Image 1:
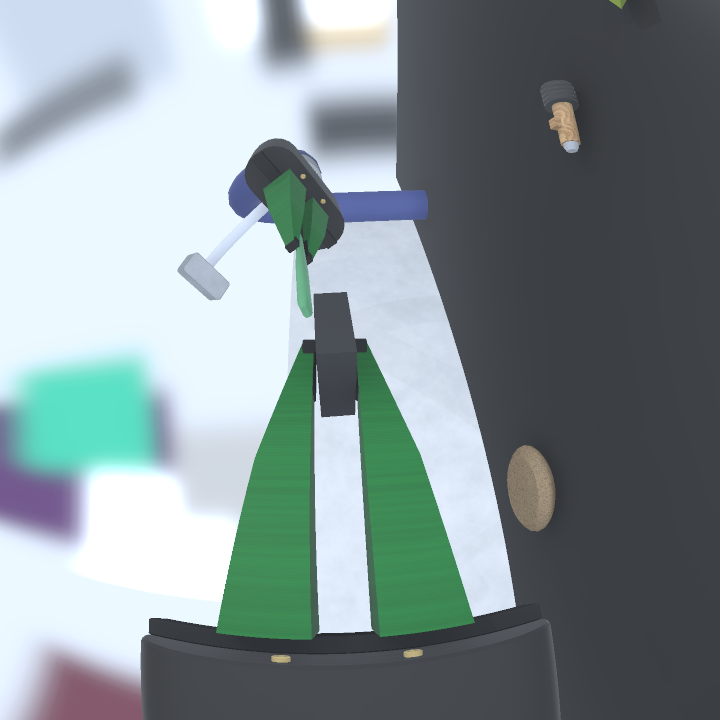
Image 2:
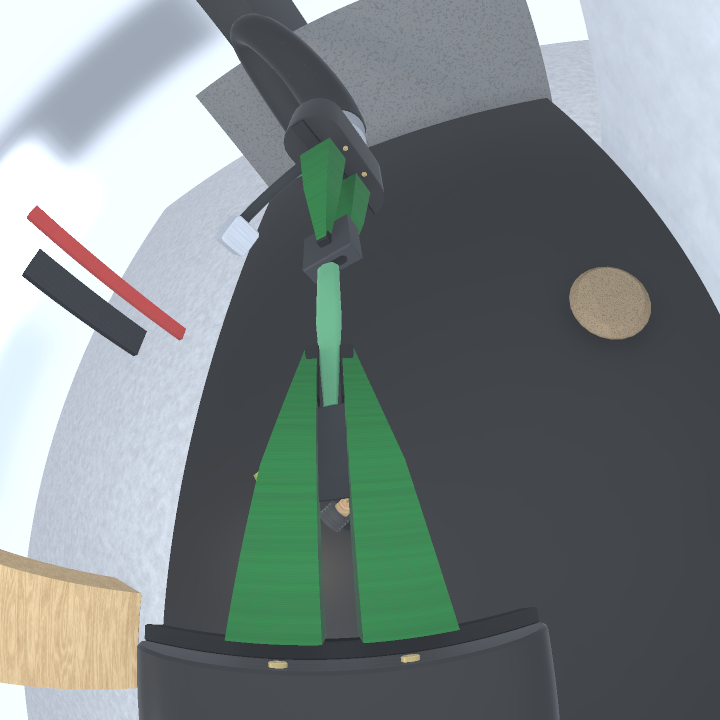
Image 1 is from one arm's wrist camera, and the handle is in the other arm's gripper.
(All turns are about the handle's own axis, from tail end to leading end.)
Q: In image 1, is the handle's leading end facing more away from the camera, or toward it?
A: toward
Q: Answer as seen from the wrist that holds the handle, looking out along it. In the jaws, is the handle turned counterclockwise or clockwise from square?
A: counterclockwise
